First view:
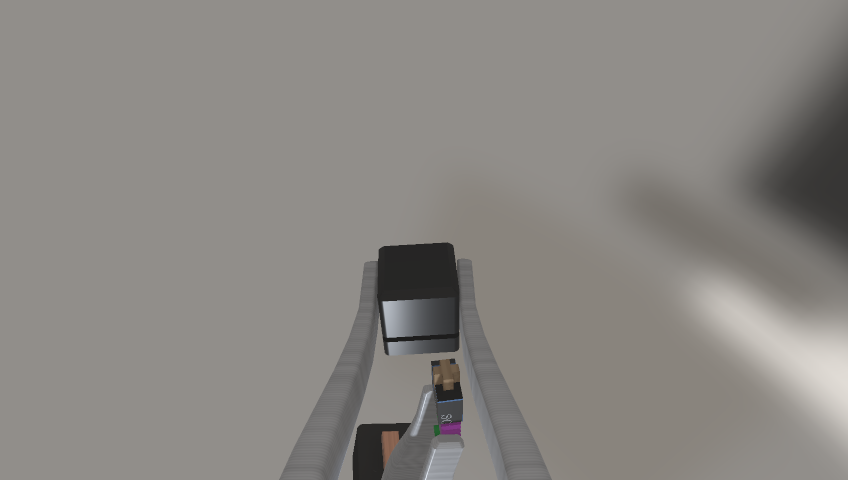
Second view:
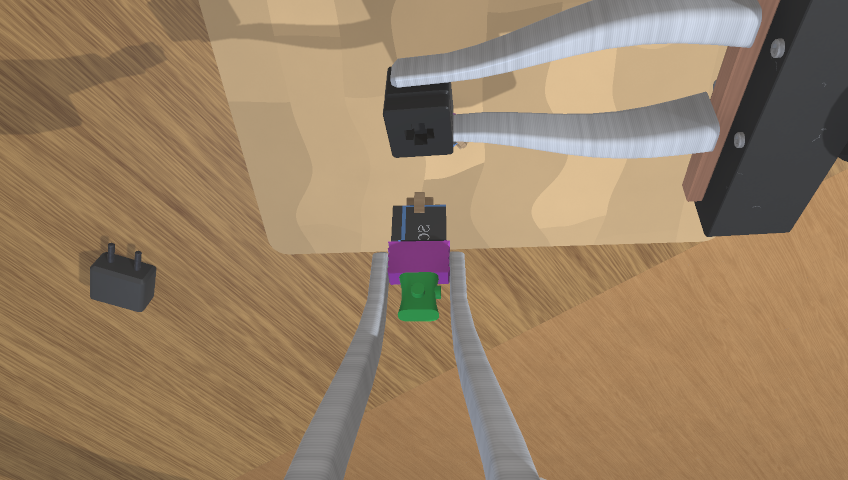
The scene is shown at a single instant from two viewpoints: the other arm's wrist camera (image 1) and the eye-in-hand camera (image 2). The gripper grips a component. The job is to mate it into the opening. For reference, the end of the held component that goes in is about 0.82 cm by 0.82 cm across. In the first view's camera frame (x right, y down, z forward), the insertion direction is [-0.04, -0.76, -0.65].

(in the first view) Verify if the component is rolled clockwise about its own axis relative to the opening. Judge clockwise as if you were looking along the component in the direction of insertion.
Yes

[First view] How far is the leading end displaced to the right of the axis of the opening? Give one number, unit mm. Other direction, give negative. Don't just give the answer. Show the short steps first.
Leading end at [446, 369], opening at [420, 325]
Gap along the axis ≈ 21.5 mm
Pushed straight in, it lands at [445, 324]
Its miss has a component of 25.0 px right
Scale that way ≈ 3.44 px/mm
Offset = 25.0 / 3.44 = 7.3 mm
Final answer: 7.3

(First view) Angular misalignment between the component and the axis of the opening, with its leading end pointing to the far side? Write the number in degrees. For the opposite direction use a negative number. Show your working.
Leading end at [446, 369]
30 mm back along its center line: [447, 422]
If it were straight, that would be at [447, 420]
The difference has a component of 1.6 px to the near side
At about 2.57 px/mm, that's 1.6 / 2.57 = 0.6 mm
Its back end leans asin(0.6 / 30) = 1° that way, so its leading end points to the far side
Final answer: 1
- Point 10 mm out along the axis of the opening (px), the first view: [422, 347]
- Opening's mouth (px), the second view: [419, 134]
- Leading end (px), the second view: [420, 200]
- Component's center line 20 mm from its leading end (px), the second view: [419, 253]
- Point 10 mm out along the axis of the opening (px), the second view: [418, 156]
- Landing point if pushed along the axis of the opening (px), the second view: [422, 150]
